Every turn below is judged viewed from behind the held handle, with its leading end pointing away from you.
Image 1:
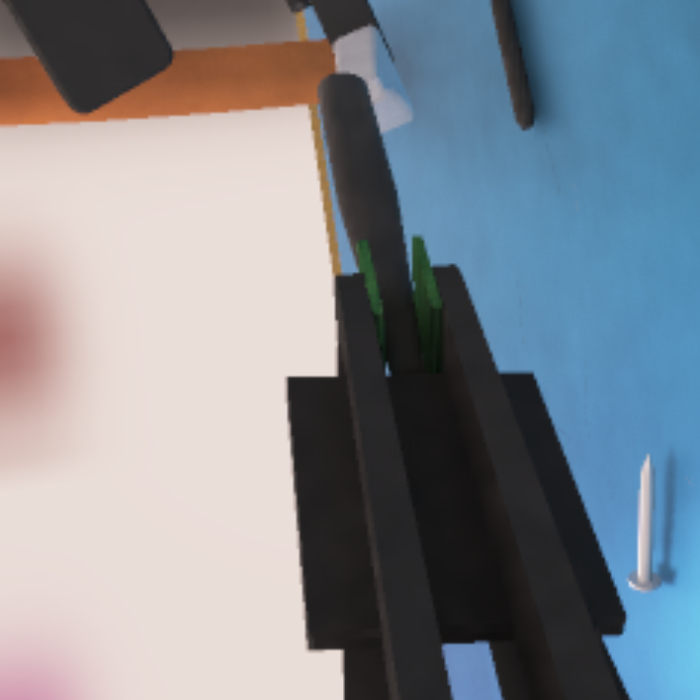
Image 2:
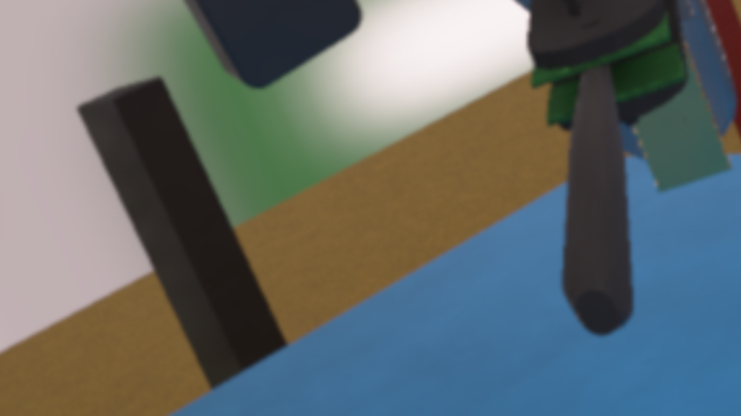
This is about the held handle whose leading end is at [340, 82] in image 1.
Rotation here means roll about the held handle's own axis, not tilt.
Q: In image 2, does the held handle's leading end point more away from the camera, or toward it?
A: Toward

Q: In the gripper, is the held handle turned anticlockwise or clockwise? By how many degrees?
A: 5° clockwise
